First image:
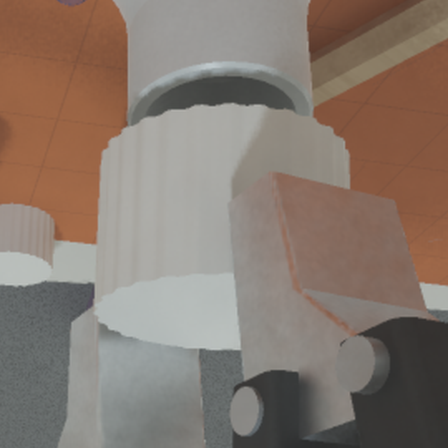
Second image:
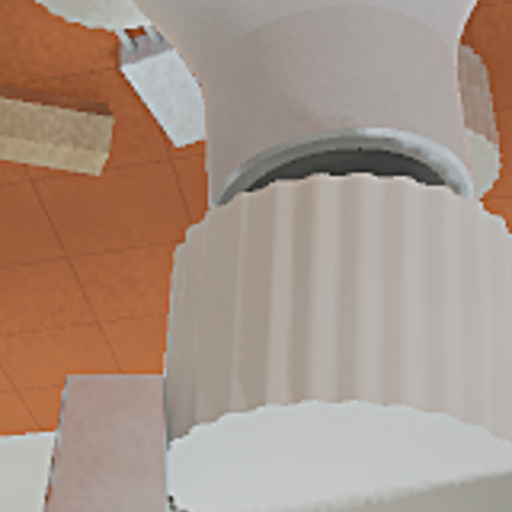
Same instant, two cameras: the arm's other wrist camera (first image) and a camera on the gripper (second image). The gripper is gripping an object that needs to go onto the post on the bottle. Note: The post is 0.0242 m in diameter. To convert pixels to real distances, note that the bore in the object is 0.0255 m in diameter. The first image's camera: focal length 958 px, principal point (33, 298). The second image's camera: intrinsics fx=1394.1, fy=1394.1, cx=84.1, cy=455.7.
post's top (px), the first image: (218, 121)
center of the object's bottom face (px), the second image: (344, 275)
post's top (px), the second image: (340, 214)
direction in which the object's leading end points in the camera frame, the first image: [0.07, -0.95, 0.31]
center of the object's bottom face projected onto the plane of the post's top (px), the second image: (339, 216)
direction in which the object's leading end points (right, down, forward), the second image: [0.10, -0.91, 0.41]
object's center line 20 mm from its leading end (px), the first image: (220, 311)
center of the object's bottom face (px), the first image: (221, 164)
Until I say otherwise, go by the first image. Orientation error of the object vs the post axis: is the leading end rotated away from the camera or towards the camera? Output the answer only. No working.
towards
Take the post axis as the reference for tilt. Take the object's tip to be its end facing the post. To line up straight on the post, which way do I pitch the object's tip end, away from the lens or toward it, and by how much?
Away from the lens, 5.2°
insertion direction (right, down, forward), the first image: [0.05, -0.92, 0.40]
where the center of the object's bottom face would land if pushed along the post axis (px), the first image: (220, 122)
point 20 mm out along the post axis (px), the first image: (223, 257)
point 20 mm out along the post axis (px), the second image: (358, 406)
